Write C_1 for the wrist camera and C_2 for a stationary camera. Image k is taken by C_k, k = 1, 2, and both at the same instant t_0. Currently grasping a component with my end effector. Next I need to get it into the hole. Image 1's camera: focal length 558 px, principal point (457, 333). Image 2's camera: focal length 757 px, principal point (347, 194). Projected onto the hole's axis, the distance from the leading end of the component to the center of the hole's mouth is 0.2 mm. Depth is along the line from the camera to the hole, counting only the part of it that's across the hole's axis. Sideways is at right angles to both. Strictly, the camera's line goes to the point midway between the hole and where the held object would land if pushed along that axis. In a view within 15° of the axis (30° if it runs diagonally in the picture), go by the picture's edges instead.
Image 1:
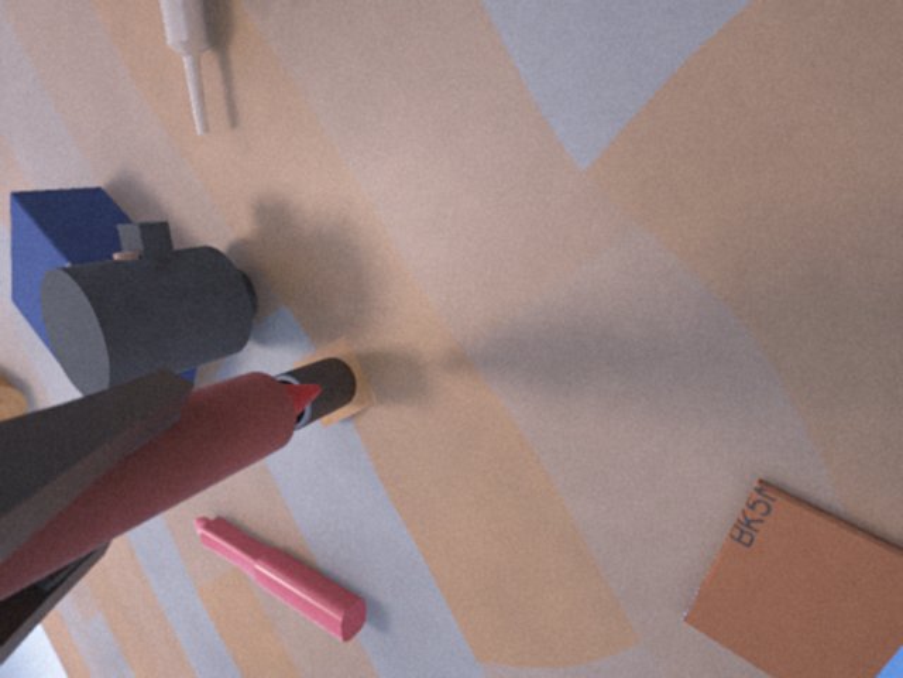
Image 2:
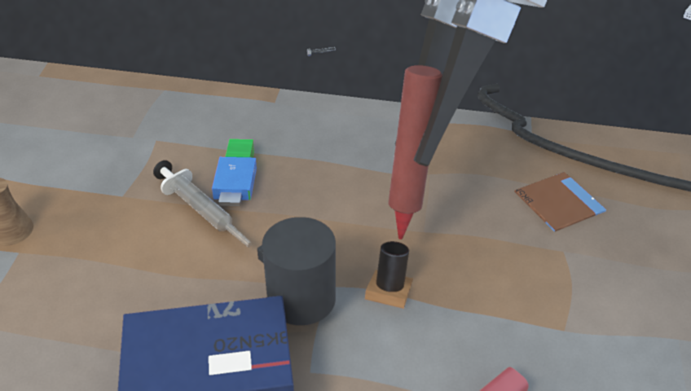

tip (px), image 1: (317, 388)
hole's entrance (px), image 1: (285, 403)
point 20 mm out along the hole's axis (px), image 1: (226, 428)
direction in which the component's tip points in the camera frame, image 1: [0.35, -0.15, 0.92]
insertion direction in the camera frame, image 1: [0.35, -0.15, 0.92]
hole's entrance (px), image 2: (394, 248)
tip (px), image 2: (400, 238)
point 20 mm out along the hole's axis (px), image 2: (399, 213)
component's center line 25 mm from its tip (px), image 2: (406, 195)
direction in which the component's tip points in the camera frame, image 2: [-0.09, 0.89, 0.45]
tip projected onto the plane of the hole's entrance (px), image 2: (400, 238)
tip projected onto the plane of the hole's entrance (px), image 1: (317, 388)

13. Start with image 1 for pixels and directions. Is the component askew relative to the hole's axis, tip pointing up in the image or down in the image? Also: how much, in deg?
0 degrees

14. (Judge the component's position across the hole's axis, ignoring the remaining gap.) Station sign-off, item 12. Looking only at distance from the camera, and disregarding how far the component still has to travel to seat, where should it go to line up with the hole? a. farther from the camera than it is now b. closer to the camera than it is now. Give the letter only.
a

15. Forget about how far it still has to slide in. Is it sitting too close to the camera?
Yes
